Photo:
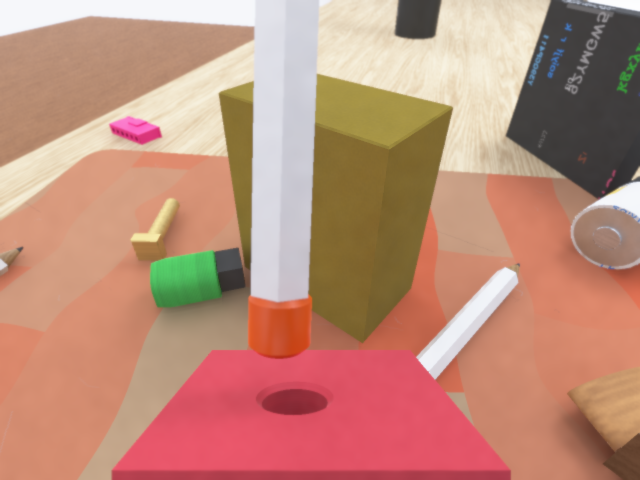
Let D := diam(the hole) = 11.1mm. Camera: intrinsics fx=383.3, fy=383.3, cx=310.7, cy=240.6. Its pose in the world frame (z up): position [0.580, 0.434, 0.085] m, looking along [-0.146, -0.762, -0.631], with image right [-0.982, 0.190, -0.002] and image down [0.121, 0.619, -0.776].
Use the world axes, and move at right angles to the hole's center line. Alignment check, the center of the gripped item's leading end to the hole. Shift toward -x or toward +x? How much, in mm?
-x, 2.7 mm
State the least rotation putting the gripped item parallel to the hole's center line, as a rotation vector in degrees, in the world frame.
[8, 0, 1]
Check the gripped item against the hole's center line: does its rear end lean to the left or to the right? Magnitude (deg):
right, 2 degrees
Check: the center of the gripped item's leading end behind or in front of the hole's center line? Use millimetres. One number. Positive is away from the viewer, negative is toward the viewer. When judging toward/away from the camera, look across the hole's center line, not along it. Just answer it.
-1.9
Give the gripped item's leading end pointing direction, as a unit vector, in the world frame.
[0.13, 0.48, -0.87]
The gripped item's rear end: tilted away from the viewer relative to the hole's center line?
no
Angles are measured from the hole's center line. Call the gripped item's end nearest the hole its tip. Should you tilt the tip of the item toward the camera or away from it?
toward
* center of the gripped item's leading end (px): [279, 347]
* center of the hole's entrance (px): [294, 396]
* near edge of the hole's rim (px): [295, 412]
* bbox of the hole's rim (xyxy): [261, 383, 327, 412]
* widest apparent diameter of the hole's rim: 66 px
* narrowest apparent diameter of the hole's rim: 28 px
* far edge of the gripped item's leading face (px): [279, 337]
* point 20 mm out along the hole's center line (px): [294, 278]
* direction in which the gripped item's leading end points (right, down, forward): [-0.04, 0.99, 0.16]
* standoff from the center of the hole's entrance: 9.0 mm
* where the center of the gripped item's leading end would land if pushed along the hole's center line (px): [279, 402]
